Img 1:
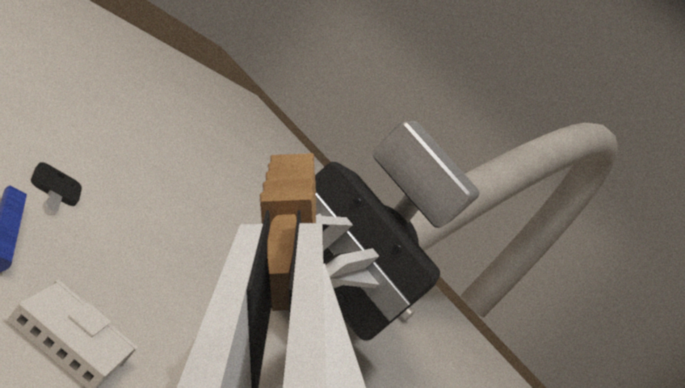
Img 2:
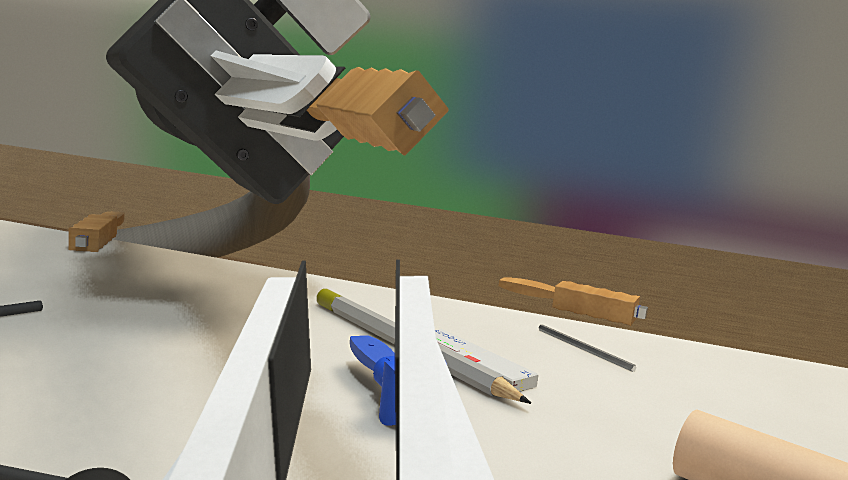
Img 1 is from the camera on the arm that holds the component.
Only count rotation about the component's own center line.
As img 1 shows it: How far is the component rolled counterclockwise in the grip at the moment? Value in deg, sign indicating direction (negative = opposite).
2

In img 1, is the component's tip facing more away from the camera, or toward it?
Away
